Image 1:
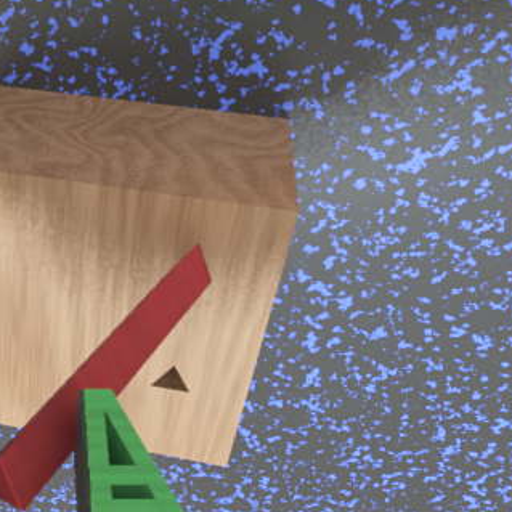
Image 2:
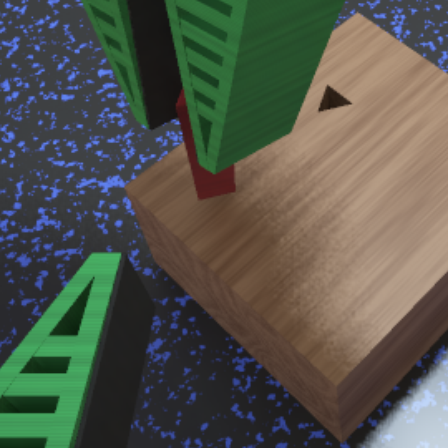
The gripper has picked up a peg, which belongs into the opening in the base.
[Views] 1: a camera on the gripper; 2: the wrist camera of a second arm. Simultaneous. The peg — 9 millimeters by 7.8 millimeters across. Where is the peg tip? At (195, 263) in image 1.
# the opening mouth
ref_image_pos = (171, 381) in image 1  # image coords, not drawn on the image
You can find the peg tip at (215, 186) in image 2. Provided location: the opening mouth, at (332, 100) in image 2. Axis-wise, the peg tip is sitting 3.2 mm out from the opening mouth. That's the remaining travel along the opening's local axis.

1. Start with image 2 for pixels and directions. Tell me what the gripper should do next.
Swing the peg's rear end 4 deg left and 22 deg away from the camera, pivoting on its tip. Shift the peg 33.1 mm right and 23.8 mm away from the camera. Then push it straight in.
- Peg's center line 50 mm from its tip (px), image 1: (85, 385)
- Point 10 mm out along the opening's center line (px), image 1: (168, 412)
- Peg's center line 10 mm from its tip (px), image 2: (213, 177)
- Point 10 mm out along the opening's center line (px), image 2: (331, 76)
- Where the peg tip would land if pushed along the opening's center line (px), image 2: (216, 193)
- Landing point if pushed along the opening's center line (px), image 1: (195, 253)
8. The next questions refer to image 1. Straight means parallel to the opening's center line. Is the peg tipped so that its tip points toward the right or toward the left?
Its tip points toward the right.
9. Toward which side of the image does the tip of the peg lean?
Right
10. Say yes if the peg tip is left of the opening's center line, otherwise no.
No
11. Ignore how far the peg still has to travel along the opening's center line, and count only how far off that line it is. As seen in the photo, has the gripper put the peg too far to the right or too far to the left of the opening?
It has put it too far to the right.
